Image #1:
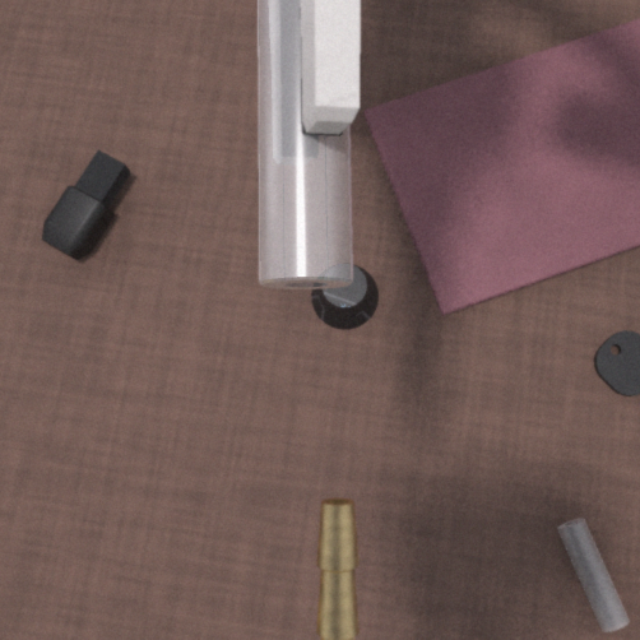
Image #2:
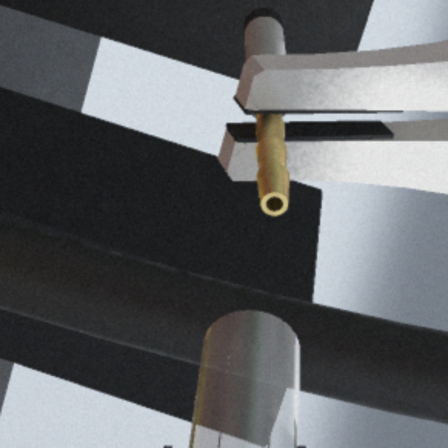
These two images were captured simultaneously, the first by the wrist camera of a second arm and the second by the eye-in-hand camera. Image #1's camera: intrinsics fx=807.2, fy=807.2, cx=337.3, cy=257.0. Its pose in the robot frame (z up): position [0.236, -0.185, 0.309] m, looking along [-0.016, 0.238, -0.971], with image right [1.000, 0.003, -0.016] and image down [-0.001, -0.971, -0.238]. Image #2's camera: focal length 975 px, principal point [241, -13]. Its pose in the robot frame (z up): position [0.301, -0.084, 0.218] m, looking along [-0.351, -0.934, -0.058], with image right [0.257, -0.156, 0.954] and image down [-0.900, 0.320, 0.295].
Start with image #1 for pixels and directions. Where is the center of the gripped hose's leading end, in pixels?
[306, 284]

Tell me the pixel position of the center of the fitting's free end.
[337, 501]

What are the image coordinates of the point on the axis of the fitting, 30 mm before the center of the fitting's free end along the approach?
[337, 210]

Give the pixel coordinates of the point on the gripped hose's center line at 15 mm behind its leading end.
[304, 148]

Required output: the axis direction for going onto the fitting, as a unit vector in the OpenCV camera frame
[0.00, 1.00, -0.07]

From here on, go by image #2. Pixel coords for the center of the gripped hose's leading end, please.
[251, 347]

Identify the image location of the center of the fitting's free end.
[274, 204]

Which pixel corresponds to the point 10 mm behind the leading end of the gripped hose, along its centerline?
[245, 421]

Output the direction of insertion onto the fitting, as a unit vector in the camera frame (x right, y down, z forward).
[0.00, -0.36, 0.93]

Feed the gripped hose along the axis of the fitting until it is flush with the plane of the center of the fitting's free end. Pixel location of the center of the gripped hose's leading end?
[249, 222]

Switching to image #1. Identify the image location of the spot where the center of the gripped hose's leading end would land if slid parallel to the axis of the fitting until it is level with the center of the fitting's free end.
[305, 496]

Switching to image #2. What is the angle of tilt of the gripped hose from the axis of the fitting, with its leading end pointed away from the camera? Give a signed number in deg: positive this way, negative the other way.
0

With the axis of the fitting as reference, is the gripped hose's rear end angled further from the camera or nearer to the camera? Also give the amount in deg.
0°

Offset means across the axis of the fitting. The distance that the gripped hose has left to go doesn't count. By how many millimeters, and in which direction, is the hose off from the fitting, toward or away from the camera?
2.6 mm away from the camera

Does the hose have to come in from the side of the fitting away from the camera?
Yes

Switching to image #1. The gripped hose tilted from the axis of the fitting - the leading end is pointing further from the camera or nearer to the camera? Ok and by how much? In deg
nearer, 4°
